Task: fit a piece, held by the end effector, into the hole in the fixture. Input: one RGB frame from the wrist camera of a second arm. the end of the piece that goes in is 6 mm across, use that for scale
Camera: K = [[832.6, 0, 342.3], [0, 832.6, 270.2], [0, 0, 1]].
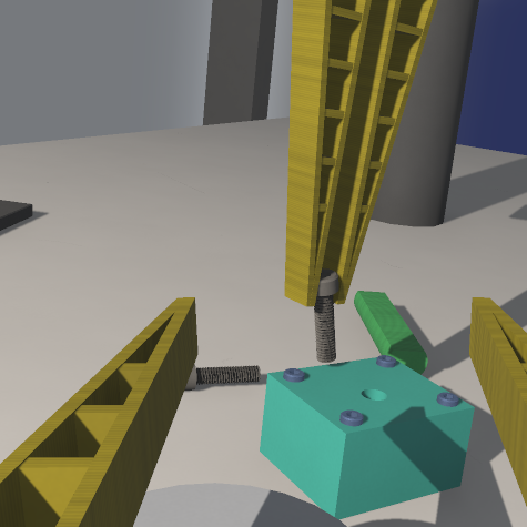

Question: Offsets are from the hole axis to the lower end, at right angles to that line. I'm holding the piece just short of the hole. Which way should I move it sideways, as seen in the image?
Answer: Right.
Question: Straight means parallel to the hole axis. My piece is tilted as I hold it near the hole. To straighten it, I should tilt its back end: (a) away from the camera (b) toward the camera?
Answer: a
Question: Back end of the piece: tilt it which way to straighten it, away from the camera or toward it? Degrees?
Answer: Away from the camera, 9°
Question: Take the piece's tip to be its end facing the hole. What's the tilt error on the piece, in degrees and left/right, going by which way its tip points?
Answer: 9° right
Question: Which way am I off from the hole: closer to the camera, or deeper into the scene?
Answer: Deeper into the scene.
